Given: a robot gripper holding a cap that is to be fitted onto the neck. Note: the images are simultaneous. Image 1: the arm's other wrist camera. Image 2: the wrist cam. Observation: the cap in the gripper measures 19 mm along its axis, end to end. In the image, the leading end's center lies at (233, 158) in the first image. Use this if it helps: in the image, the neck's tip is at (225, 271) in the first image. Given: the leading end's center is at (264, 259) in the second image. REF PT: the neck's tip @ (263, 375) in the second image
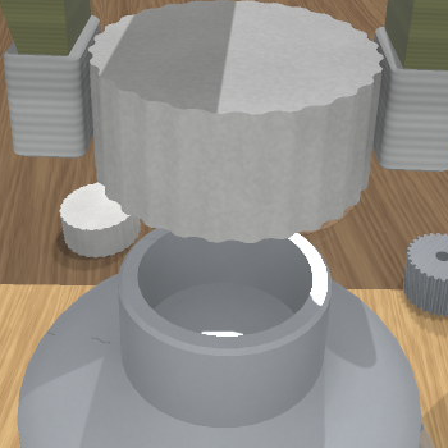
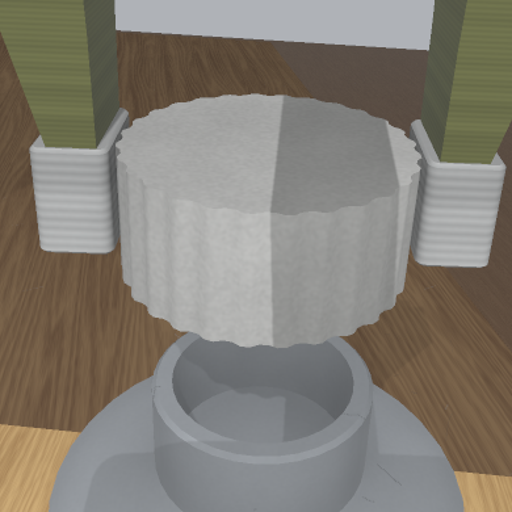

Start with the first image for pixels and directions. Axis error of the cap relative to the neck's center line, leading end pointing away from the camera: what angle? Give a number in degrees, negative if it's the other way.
0.0
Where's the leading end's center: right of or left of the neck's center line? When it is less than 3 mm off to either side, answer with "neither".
neither
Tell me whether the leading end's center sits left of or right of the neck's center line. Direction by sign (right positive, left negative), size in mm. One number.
+0.5
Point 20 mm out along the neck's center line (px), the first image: (229, 171)
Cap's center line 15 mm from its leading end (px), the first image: (235, 72)
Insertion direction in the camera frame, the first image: [-0.04, 0.90, 0.43]
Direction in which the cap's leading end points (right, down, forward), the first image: [-0.03, 0.90, 0.43]
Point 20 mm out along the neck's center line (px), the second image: (267, 272)
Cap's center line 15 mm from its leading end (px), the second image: (268, 169)
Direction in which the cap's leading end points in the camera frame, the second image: [-0.05, 0.90, 0.43]
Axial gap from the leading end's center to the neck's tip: 22.4 mm
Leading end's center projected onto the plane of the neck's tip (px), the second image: (259, 375)
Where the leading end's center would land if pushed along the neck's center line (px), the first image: (228, 271)
